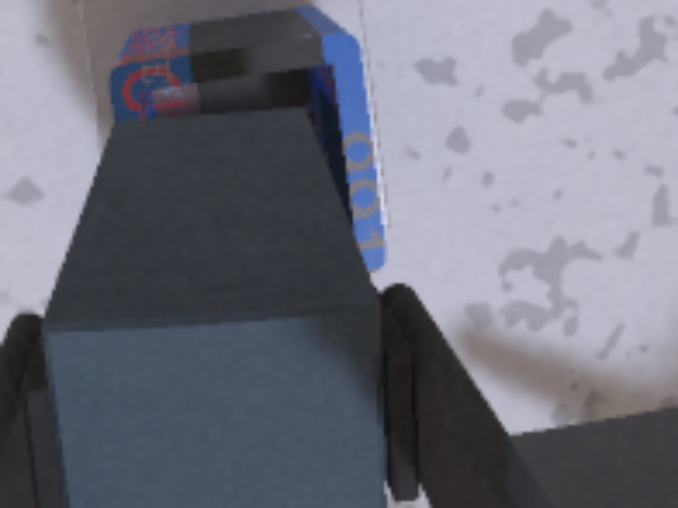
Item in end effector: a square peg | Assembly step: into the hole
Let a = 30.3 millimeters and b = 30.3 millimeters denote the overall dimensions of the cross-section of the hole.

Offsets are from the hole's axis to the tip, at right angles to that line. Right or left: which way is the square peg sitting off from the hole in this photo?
left
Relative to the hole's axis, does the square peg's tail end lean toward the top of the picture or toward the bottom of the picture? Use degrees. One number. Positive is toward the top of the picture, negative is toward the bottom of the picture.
-2
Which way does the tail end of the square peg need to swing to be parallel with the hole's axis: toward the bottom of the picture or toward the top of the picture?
up
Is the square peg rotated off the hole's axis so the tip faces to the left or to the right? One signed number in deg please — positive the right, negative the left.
1
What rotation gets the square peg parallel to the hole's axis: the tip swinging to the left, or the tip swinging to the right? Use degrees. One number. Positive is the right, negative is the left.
-1
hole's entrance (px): (249, 171)
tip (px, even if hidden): (216, 204)
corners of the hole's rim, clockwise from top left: (139, 91), (332, 63), (356, 248), (167, 275)
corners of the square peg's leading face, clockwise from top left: (119, 123), (300, 110), (310, 280), (134, 293)
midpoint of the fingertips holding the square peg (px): (217, 363)
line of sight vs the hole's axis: 13°
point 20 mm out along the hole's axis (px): (256, 202)
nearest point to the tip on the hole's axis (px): (255, 199)
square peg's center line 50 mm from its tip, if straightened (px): (225, 320)
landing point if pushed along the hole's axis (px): (214, 175)
